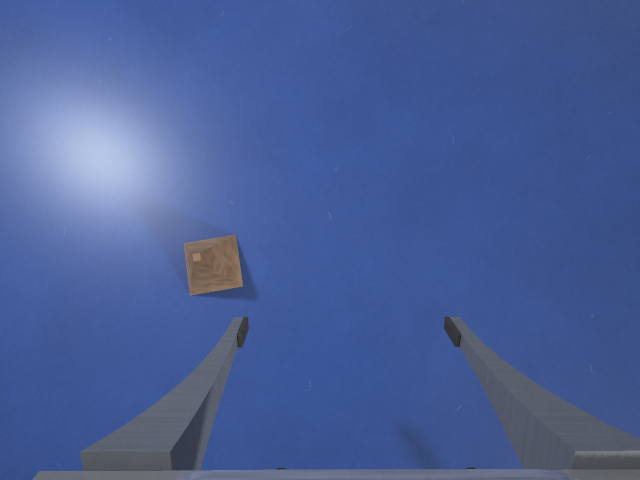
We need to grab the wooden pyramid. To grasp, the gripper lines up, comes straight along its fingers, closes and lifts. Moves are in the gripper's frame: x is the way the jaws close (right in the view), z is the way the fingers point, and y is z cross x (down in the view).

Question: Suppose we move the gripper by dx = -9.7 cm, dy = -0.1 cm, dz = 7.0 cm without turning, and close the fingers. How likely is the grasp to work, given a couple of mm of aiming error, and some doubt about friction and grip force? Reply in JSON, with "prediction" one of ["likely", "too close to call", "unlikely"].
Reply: {"prediction": "too close to call"}

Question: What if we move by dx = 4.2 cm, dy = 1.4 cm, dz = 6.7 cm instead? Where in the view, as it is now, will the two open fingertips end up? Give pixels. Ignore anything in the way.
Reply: (348, 290) and (484, 290)

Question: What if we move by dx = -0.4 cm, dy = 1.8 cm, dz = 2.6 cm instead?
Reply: (250, 333) and (415, 332)
